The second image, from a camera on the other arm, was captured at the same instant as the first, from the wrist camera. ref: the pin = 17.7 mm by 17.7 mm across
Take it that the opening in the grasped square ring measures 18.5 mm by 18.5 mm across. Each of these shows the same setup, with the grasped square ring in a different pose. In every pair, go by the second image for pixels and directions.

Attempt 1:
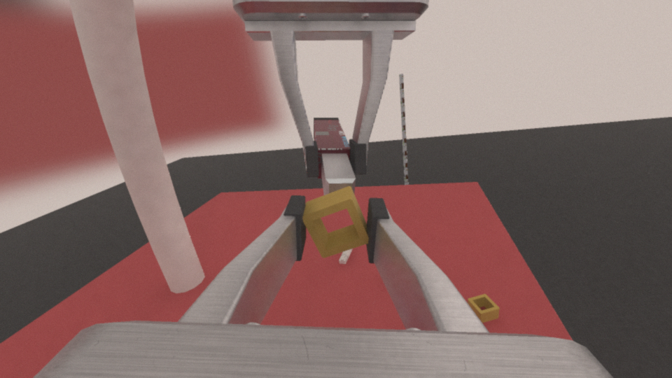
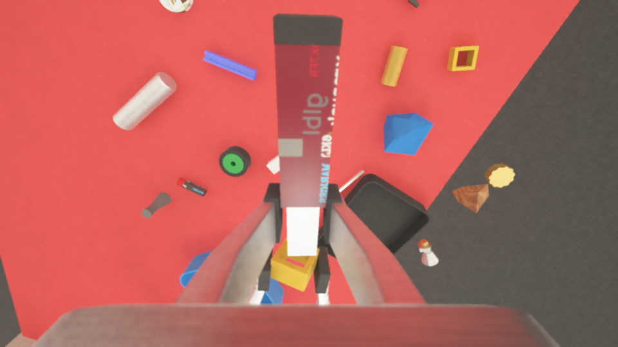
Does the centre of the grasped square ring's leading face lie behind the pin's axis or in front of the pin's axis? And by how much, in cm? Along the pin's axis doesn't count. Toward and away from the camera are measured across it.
behind, 0.53 cm
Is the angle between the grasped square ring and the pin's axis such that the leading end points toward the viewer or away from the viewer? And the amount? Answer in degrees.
away, 6.0°
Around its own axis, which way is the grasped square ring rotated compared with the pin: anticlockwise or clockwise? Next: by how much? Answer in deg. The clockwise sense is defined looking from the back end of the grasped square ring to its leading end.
anticlockwise, 24.1°
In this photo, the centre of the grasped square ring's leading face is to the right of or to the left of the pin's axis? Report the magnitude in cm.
left, 0.35 cm
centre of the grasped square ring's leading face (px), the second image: (296,253)

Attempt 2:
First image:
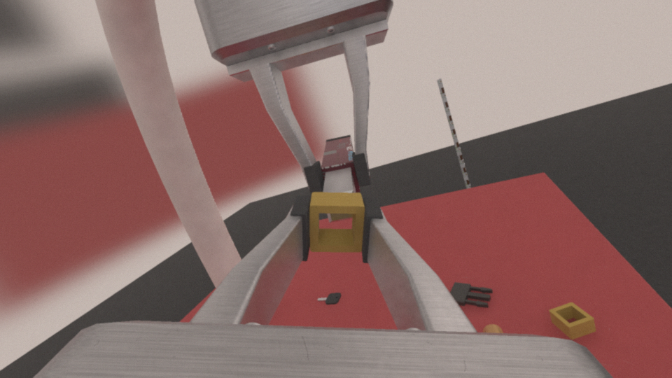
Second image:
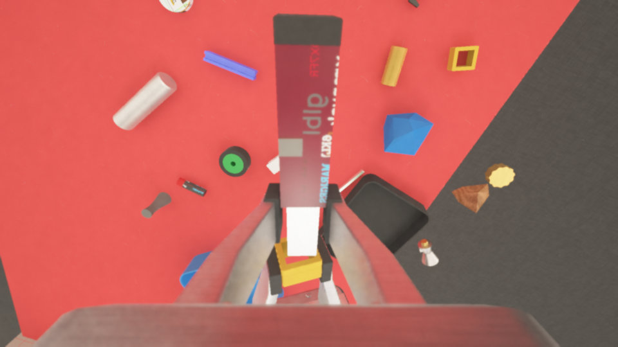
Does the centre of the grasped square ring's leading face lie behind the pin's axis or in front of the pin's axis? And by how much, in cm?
behind, 0.08 cm
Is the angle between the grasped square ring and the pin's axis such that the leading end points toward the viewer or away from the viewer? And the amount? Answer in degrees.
0.0°
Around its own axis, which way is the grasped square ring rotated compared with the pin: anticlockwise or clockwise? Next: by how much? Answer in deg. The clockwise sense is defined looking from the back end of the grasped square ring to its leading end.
clockwise, 13.9°
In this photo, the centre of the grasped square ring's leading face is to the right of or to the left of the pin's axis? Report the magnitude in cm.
left, 0.30 cm
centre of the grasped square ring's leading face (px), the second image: (297,249)

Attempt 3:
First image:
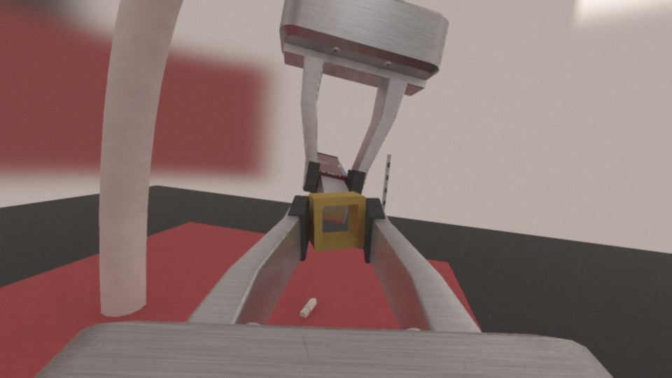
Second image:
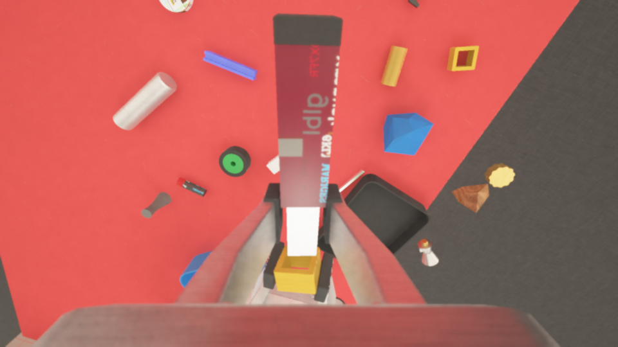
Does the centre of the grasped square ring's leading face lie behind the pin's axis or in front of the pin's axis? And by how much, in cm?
0.00 cm
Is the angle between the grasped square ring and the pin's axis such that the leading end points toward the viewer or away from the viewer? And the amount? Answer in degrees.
away, 10.8°
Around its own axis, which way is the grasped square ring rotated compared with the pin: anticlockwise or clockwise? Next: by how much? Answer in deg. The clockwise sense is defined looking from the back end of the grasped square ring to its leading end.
anticlockwise, 13.7°
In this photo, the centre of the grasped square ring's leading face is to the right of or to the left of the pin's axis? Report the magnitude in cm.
left, 0.25 cm
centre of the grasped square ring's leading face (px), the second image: (297,258)
